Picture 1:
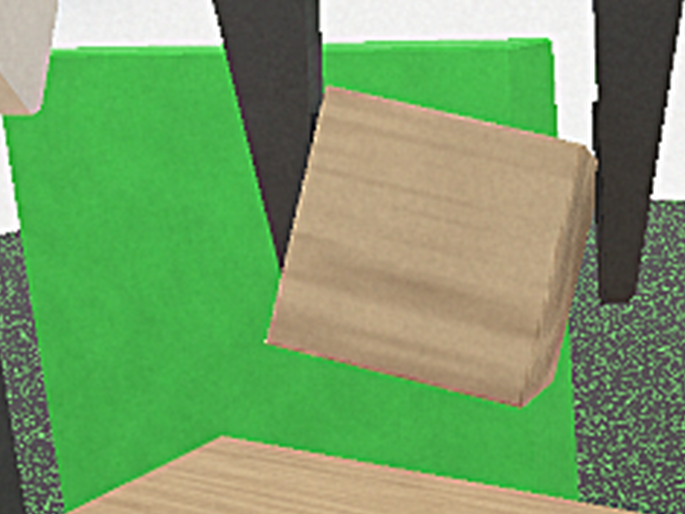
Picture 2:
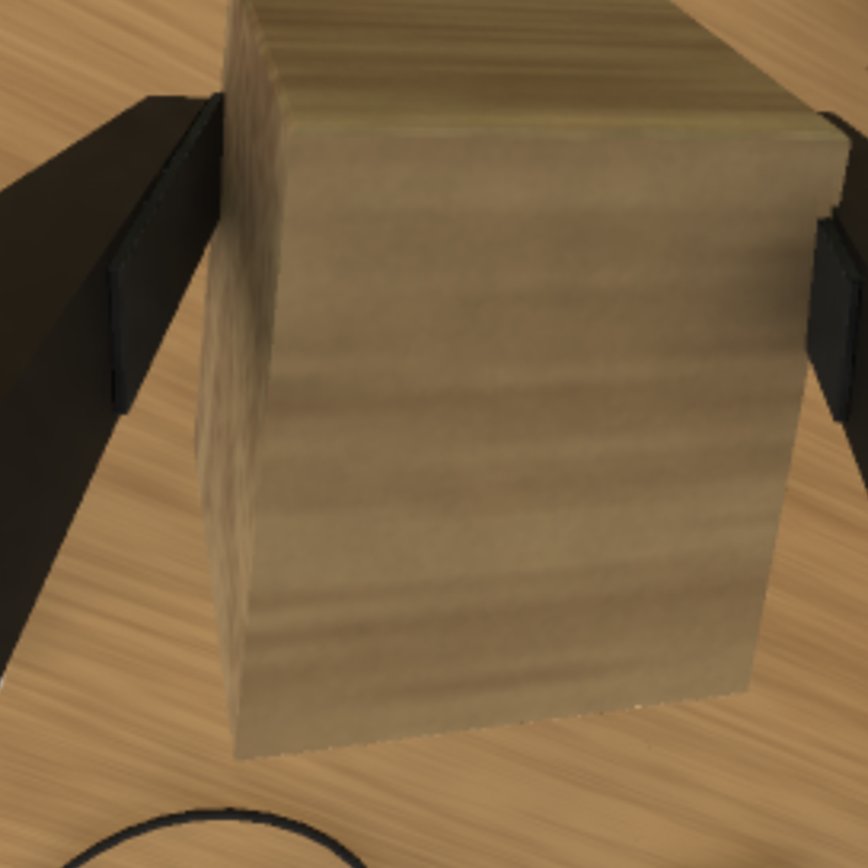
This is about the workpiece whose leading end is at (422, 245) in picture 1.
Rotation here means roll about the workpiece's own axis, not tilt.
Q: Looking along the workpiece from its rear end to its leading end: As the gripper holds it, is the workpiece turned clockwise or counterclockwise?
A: Counterclockwise
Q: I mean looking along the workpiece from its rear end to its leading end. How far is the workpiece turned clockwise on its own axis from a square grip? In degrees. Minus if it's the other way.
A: -16
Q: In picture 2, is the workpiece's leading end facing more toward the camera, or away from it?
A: Away
